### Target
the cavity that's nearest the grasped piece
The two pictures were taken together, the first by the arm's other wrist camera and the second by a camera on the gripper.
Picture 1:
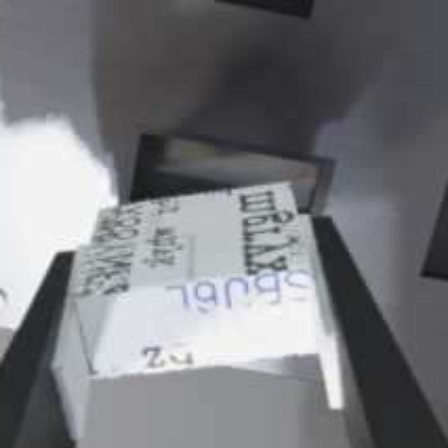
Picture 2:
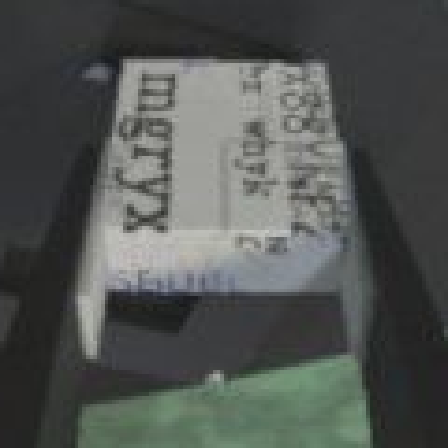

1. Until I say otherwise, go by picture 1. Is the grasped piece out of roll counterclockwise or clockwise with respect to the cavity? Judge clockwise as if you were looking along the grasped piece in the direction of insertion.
counterclockwise

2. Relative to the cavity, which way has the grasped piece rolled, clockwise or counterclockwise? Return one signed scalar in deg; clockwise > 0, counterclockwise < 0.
-19
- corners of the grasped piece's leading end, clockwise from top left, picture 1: [102, 208], [286, 184], [294, 252], [115, 275]

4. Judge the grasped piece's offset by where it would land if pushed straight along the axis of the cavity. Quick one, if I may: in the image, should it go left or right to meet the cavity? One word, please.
right

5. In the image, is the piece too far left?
Yes
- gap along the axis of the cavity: 11.1 mm
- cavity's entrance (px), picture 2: [194, 66]

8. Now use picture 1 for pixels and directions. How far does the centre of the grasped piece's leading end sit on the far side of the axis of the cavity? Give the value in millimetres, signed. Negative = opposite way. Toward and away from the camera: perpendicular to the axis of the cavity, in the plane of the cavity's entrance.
3.6

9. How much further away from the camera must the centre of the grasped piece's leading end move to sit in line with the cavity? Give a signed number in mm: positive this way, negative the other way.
-3.6
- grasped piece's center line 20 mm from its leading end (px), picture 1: [198, 277]
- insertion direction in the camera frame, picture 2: [-0.02, -0.60, 0.80]
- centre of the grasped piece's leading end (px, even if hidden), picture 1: [199, 230]
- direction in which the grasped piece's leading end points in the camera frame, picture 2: [-0.02, -0.60, 0.80]
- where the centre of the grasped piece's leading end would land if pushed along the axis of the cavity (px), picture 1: [199, 208]
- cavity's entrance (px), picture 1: [224, 188]

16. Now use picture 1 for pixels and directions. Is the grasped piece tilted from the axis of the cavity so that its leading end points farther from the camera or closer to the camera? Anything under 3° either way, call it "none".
none
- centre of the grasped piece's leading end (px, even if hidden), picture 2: [223, 92]
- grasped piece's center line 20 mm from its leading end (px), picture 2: [223, 178]
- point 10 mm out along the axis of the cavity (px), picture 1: [225, 207]
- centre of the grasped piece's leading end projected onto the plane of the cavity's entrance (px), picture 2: [222, 52]
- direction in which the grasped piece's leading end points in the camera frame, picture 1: [0.01, -0.38, 0.92]
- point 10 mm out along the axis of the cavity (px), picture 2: [193, 102]

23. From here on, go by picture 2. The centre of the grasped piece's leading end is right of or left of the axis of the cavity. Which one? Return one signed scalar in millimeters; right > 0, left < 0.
4.8
